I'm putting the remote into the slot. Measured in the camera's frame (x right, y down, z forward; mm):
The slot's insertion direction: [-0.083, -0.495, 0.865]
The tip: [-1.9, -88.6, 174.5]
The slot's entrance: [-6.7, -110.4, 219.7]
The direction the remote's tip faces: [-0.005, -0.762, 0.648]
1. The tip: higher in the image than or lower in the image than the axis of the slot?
higher
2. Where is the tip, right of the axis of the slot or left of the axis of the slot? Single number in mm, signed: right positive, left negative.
1
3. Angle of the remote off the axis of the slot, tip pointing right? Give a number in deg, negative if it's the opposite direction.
4.2
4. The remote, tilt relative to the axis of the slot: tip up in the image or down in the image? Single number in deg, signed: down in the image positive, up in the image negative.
-19.8
